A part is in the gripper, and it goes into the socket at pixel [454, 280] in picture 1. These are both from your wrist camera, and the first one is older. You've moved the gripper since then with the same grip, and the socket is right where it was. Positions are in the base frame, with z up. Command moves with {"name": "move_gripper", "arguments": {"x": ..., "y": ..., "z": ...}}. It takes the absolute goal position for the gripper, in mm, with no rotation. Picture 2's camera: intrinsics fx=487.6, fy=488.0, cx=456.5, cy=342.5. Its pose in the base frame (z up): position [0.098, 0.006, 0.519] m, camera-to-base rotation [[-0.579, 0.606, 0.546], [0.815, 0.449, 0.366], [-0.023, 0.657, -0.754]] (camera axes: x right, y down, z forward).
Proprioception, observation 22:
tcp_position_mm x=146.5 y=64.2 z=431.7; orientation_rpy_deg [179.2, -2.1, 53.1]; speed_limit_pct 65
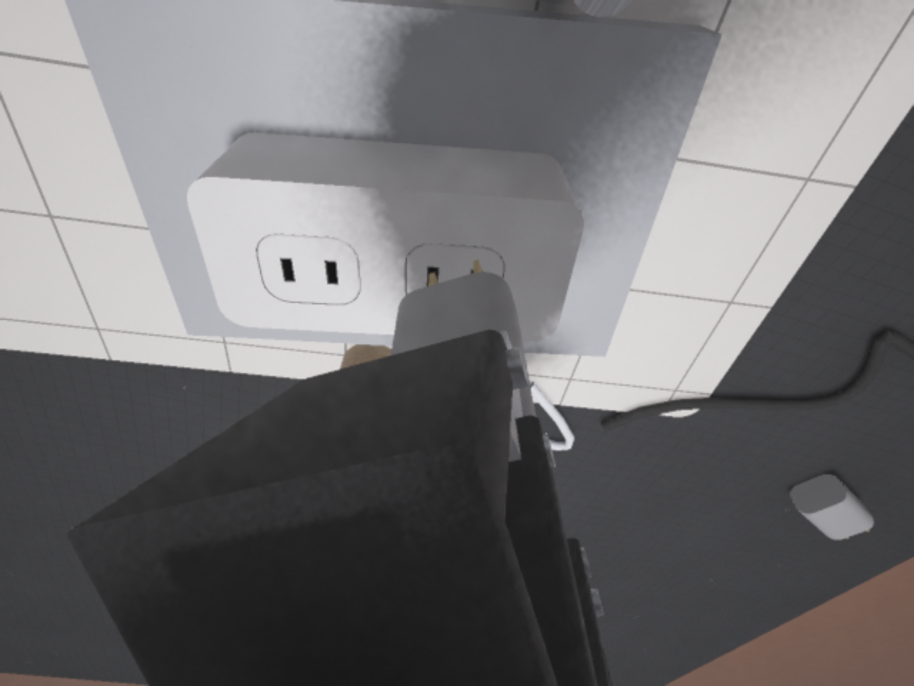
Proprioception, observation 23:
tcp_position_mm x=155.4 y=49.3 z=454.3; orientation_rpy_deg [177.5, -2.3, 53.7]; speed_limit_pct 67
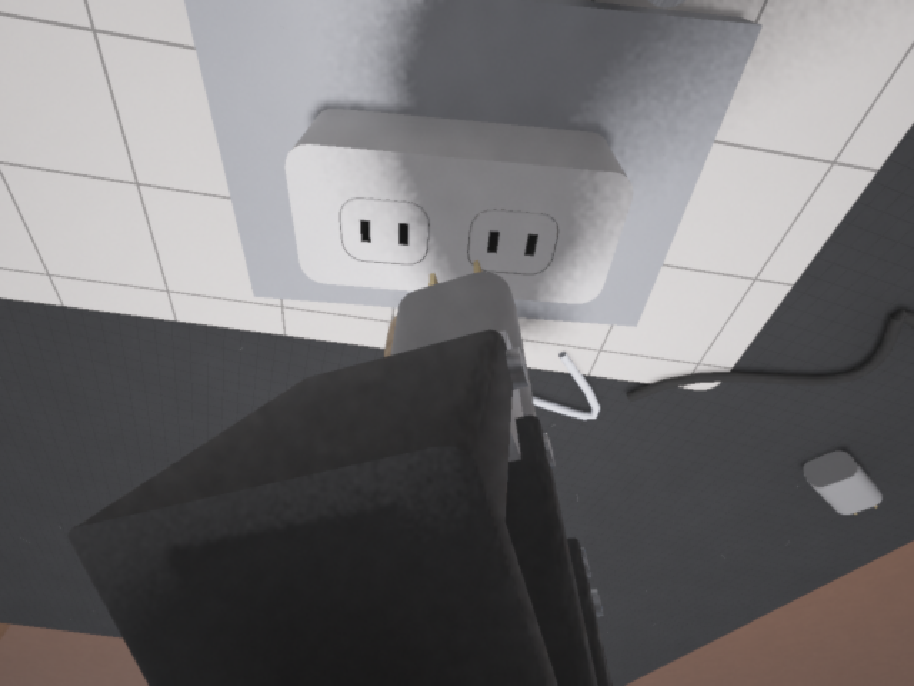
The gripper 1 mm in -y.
{"name": "move_gripper", "arguments": {"x": 155.4, "y": 48.3, "z": 454.3}}

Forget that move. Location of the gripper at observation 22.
x=146.5 y=64.2 z=431.7
